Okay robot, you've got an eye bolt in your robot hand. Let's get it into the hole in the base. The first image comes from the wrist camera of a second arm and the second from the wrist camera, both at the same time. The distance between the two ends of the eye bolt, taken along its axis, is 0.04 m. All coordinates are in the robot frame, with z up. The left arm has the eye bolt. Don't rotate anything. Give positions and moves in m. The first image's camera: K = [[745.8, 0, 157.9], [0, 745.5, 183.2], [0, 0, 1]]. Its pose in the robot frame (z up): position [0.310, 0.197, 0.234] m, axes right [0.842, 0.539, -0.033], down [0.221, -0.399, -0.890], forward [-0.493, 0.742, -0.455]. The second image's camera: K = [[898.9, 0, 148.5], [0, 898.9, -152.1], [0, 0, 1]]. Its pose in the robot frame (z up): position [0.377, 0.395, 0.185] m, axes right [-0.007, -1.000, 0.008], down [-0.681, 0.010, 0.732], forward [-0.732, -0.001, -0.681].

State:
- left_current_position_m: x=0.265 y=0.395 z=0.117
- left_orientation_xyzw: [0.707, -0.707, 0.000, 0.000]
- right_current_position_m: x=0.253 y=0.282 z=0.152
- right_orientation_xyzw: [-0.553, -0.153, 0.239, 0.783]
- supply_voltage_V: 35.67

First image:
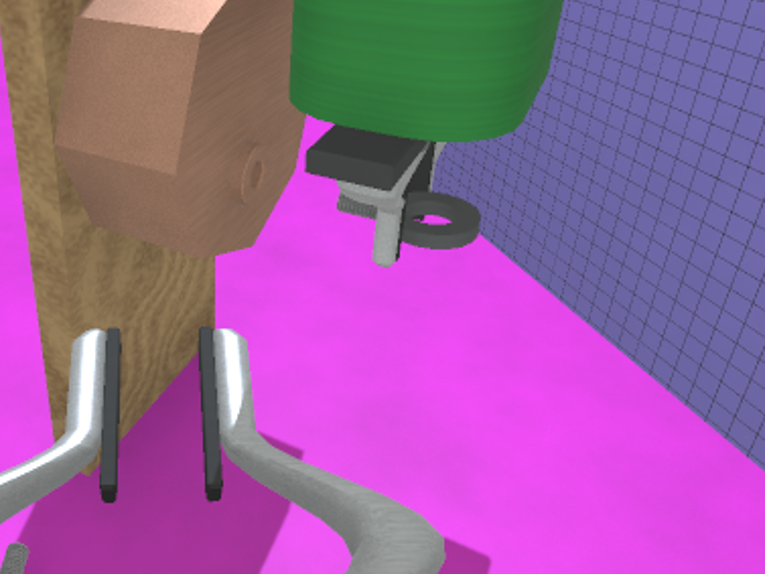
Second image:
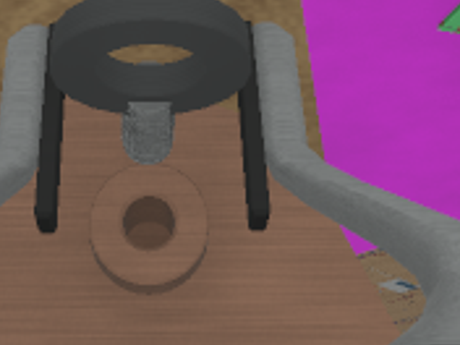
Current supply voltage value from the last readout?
35.67 V
